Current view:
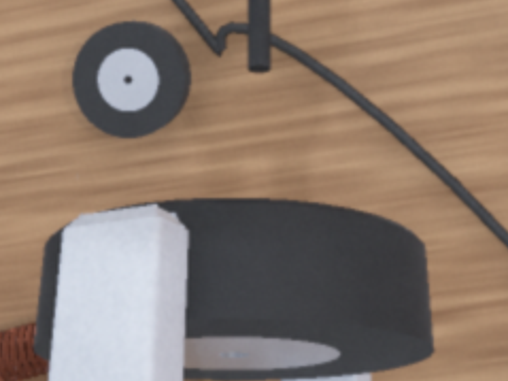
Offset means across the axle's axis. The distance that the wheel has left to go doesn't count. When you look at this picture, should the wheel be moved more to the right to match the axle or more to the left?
right
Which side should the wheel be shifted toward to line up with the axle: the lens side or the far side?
the far side
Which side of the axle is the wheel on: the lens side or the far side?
the lens side
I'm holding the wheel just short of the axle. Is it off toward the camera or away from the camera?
It's off toward the camera.
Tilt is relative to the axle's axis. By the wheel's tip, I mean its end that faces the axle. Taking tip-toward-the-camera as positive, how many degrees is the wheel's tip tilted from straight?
-3.4 degrees
